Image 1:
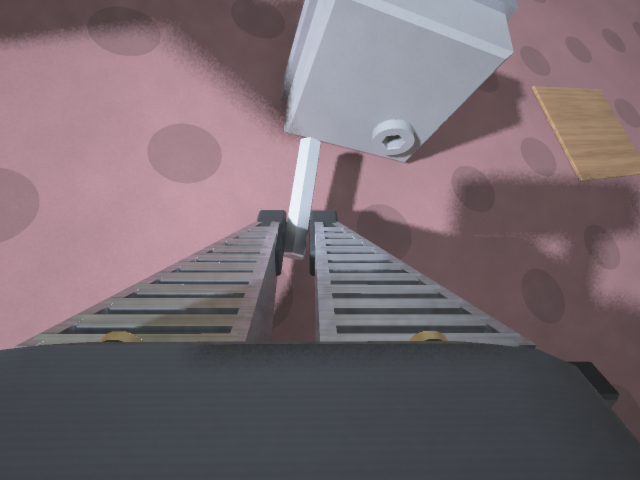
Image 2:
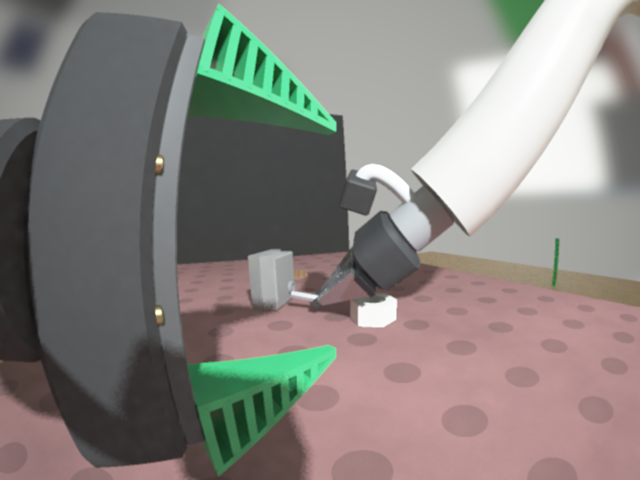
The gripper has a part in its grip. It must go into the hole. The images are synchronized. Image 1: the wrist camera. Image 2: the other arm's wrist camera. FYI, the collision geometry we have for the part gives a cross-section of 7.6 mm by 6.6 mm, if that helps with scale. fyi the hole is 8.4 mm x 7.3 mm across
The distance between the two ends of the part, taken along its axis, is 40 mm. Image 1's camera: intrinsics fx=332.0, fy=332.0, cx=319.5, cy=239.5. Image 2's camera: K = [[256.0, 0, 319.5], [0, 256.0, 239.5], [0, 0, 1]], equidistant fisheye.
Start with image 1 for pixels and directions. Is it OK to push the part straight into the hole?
No. Swing the part's rear end 4.8° right and 5.6° closer to the camera, pivoting on its tip. Turn it 16.0° clockwise, as seen from its rear end. Move the part 29.0 mm right and 13.5 mm farther from the camera. Then push it straight in.
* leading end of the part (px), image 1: [310, 142]
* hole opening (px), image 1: [393, 142]
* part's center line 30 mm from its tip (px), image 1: [297, 226]
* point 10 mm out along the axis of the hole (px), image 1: [393, 164]
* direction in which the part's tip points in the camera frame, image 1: [0.13, -0.96, 0.27]
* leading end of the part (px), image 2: [291, 294]
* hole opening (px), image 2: [293, 287]
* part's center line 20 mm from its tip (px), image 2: [309, 297]
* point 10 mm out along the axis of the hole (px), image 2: [301, 287]
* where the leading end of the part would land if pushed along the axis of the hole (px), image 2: [283, 293]
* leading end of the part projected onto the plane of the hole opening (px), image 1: [312, 118]
